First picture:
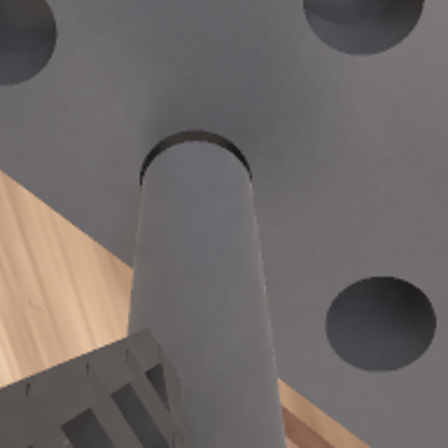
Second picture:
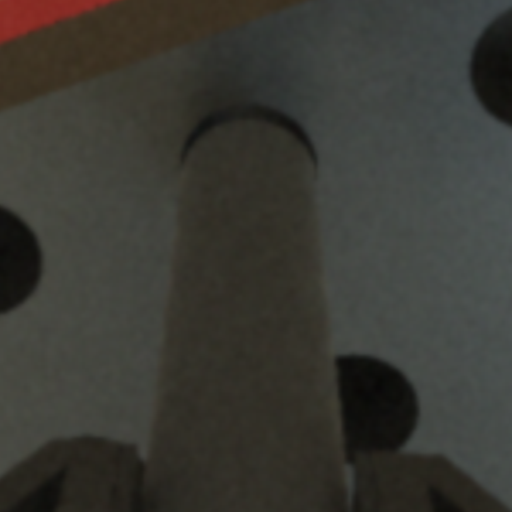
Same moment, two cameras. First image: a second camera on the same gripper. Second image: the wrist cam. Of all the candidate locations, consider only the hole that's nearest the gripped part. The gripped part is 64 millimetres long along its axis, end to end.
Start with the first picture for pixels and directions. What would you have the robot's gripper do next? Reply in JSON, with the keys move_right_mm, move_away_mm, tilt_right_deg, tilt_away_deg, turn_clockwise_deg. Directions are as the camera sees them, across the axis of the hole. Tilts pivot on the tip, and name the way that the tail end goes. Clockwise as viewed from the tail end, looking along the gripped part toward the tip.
{"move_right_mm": -0.1, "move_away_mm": 0.1, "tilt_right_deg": 0, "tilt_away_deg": 0, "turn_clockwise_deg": 0}
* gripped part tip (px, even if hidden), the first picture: [196, 186]
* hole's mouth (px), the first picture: [195, 182]
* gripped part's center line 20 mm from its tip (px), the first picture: [197, 269]
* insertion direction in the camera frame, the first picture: [0.07, -0.27, 0.96]
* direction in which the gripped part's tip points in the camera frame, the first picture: [0.07, -0.27, 0.96]
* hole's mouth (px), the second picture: [248, 166]
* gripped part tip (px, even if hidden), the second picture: [248, 173]
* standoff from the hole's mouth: 1 mm
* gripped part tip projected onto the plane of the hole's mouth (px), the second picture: [248, 168]
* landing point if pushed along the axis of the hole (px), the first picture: [196, 181]
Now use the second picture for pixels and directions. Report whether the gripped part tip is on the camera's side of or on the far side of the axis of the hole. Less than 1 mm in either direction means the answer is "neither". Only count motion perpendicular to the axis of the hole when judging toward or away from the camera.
neither
